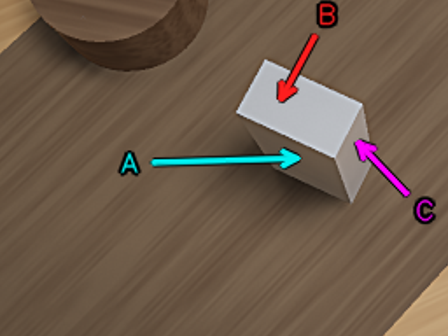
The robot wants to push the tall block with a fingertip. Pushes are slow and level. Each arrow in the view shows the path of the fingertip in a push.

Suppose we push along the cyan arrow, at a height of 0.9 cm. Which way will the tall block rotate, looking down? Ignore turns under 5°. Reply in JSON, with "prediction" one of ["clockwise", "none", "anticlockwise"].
{"prediction": "none"}
